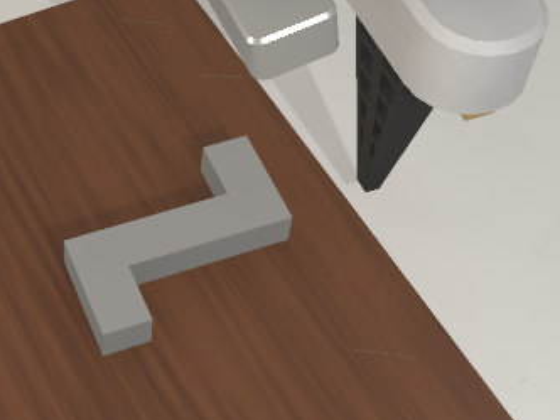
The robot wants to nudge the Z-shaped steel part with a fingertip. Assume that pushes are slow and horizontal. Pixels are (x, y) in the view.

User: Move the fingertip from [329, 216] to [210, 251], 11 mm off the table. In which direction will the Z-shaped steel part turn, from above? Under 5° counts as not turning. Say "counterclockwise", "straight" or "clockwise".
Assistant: clockwise
